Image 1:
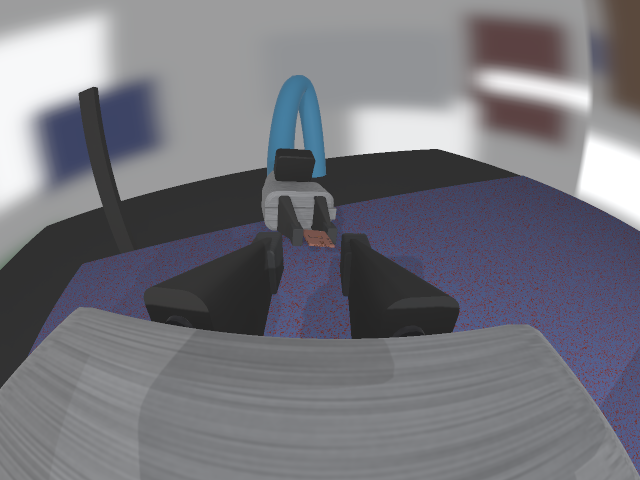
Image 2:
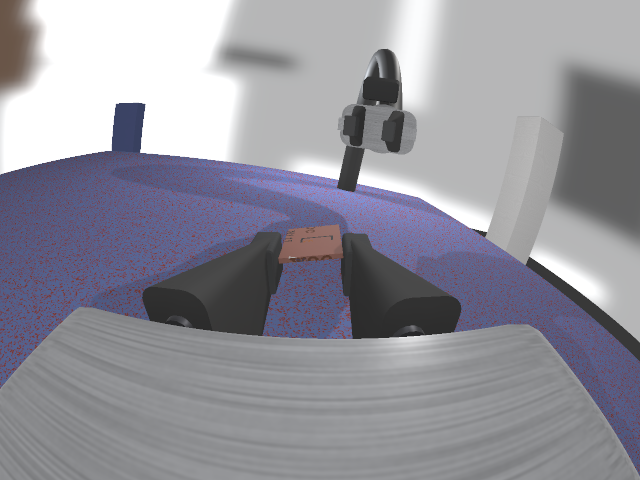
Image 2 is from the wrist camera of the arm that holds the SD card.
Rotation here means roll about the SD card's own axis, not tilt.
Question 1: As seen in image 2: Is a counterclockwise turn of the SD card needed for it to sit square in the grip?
No
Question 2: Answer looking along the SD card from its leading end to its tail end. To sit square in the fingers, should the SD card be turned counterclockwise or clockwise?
Counterclockwise
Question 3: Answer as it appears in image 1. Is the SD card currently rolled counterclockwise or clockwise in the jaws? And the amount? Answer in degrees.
Clockwise, 7 degrees
